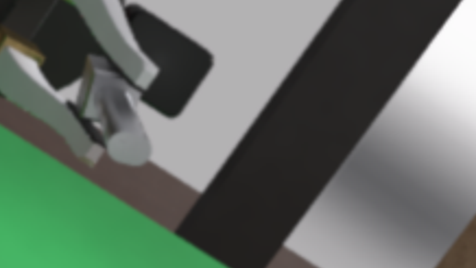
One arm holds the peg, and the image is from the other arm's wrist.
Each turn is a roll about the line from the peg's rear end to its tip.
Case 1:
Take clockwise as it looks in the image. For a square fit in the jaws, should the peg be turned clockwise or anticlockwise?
clockwise
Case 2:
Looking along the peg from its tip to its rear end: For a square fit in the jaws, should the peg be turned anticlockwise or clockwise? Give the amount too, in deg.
clockwise, 19°
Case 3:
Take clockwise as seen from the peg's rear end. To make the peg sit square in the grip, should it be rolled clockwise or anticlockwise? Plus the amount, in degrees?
anticlockwise, 19°
